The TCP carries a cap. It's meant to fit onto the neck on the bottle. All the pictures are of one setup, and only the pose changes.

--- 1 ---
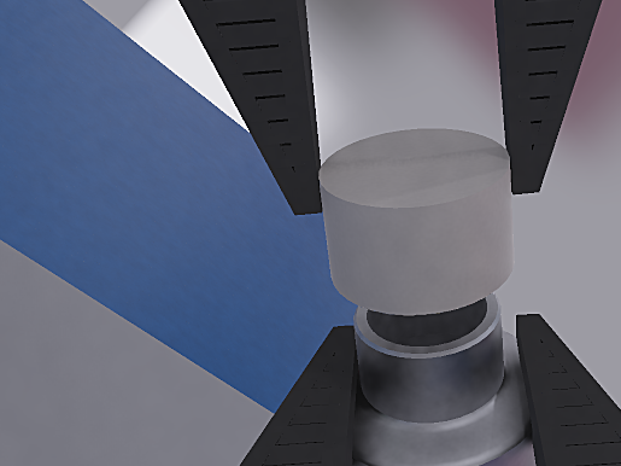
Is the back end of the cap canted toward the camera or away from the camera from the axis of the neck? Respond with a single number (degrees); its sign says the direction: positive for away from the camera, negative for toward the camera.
0
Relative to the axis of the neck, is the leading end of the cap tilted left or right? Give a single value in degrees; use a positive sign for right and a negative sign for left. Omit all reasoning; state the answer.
0
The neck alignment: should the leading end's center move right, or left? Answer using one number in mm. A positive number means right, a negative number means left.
0.0
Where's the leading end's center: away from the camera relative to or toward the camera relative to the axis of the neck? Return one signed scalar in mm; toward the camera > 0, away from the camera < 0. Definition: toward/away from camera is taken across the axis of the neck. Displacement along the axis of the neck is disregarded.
0.0
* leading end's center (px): [423, 262]

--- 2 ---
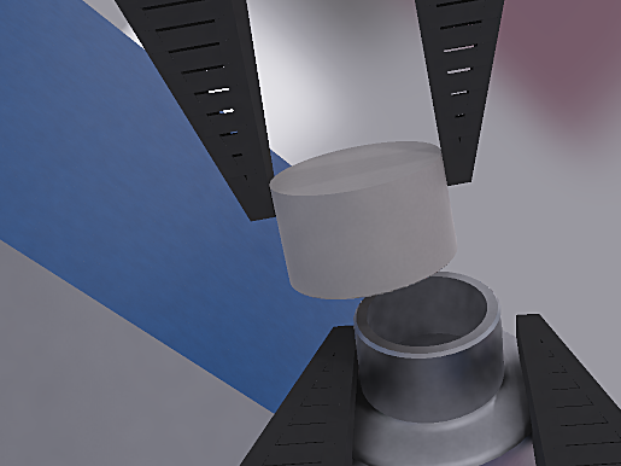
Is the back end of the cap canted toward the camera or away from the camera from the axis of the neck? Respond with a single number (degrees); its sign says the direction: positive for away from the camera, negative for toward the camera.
+9
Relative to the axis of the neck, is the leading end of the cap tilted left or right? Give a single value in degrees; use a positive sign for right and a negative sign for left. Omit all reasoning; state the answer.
+5
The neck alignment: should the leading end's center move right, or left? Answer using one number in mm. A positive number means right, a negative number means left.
+8.3
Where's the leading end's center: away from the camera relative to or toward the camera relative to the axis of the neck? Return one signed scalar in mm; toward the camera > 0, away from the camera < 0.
-10.8
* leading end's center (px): [374, 261]

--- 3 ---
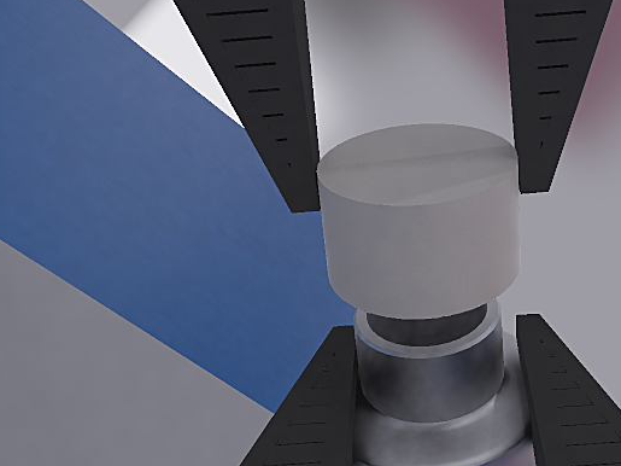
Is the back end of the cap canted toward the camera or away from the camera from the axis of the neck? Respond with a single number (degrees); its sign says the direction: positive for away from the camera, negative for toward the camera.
0
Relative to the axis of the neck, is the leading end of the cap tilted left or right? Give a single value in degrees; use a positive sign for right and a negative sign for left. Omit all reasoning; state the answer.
-1
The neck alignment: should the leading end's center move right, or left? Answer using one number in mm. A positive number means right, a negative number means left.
-0.3
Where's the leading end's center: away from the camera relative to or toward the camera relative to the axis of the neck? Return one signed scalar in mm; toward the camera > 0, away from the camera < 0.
+5.5
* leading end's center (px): [424, 264]

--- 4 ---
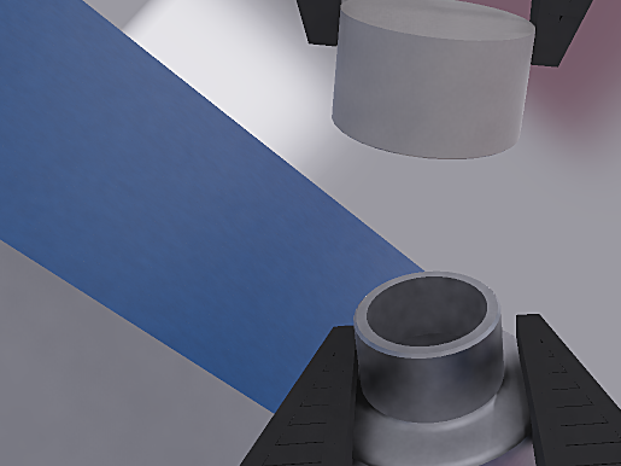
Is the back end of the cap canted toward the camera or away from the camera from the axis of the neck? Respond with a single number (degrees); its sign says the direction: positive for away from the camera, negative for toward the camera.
+1
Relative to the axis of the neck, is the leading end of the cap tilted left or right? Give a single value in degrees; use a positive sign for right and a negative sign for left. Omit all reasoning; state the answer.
-11
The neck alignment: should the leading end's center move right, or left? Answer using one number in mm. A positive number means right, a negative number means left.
-2.4
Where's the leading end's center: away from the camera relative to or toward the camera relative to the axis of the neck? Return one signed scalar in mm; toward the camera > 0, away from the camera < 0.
-3.7
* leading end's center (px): [426, 124]

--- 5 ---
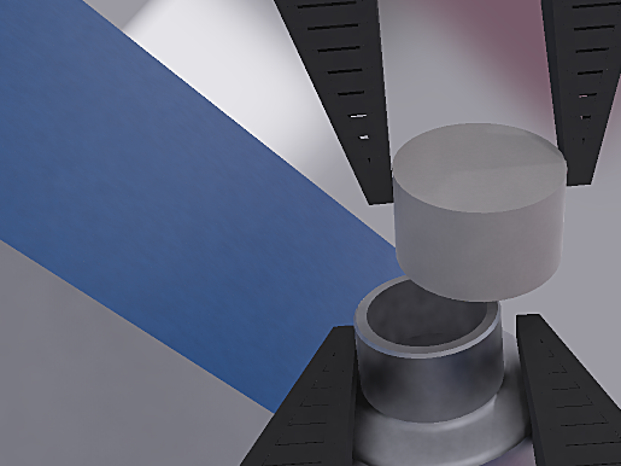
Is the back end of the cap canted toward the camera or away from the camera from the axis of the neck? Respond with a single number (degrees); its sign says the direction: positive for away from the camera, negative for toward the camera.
-7
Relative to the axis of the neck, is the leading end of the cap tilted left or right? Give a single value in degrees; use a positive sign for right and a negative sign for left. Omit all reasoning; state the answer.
-3
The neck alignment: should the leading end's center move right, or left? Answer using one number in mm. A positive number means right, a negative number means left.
-9.8
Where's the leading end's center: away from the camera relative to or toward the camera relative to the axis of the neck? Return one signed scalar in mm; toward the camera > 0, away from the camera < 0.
-13.1
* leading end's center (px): [478, 248]

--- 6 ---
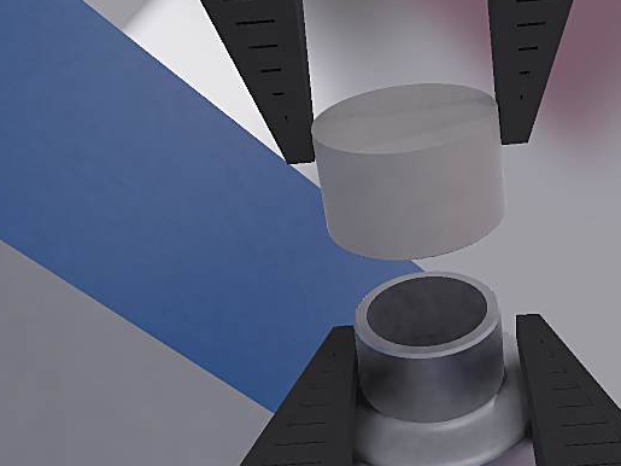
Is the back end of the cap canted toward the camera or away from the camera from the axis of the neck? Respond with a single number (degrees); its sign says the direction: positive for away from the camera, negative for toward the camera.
0
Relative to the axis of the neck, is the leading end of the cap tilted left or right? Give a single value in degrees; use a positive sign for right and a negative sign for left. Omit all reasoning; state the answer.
+2
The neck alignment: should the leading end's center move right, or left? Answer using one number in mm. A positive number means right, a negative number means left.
+0.3
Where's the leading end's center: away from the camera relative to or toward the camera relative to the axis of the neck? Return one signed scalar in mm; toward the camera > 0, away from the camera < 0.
-5.1
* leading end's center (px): [417, 213]

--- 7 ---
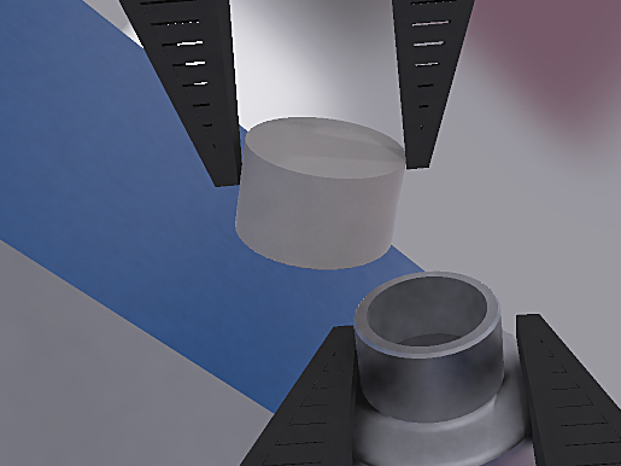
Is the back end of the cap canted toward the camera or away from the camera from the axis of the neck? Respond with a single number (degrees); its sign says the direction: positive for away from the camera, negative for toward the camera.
0
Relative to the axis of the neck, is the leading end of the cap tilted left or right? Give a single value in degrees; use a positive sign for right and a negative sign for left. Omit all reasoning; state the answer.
-14
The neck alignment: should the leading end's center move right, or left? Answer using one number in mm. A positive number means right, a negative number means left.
+18.4
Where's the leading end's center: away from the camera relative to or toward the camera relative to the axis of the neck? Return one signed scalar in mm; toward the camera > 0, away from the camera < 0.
-26.2
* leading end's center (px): [314, 230]
